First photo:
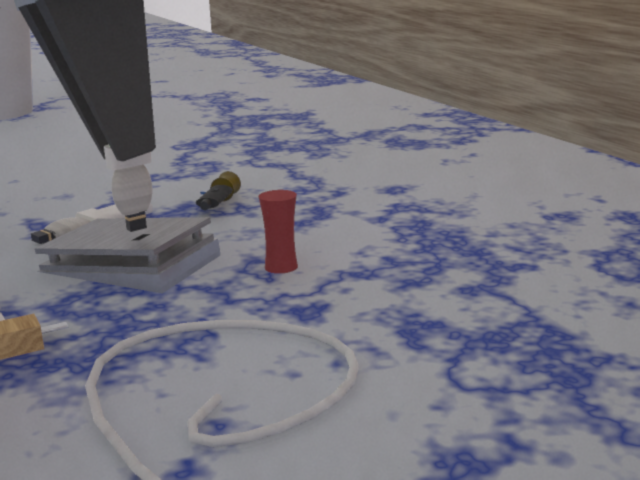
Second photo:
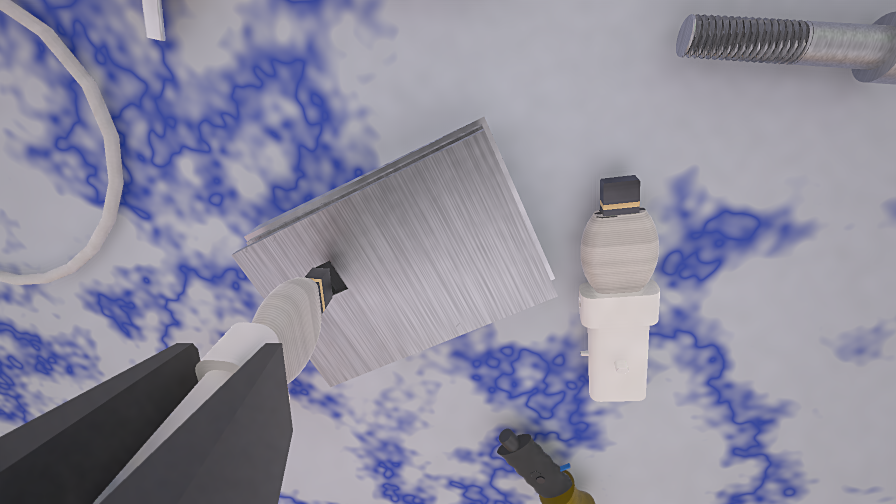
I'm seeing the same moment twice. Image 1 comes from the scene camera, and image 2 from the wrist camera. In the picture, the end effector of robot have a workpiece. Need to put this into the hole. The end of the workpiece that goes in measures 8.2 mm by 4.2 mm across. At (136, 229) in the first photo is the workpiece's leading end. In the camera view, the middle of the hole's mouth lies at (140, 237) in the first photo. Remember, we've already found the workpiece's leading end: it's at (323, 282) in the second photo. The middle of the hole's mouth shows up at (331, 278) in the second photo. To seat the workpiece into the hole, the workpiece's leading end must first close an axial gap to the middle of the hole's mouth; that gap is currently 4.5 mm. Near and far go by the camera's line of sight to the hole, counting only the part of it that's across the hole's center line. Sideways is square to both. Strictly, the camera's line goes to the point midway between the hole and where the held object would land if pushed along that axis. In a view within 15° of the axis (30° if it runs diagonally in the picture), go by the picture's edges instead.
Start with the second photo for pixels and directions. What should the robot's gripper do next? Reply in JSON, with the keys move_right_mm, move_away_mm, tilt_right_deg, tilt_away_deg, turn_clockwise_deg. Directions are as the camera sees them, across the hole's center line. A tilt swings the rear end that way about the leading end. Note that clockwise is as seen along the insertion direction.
{"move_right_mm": 1.2, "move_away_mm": 0.8, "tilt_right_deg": 3, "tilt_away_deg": -6, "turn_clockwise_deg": -28}

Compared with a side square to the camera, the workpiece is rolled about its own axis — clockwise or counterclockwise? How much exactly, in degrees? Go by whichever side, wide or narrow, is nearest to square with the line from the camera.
35.6° counterclockwise

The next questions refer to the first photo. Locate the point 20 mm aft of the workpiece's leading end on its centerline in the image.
(131, 187)

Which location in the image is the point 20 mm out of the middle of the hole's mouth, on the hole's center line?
(131, 195)

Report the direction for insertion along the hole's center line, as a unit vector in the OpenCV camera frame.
[0.15, 0.95, 0.29]

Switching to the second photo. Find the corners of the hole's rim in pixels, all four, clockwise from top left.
(314, 268), (329, 261), (347, 288), (332, 295)

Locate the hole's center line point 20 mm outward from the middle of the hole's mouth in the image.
(306, 321)

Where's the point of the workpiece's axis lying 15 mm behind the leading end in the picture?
(297, 318)

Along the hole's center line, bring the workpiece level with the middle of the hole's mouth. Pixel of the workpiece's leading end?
(328, 273)

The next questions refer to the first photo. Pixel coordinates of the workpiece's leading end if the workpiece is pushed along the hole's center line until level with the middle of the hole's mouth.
(138, 238)
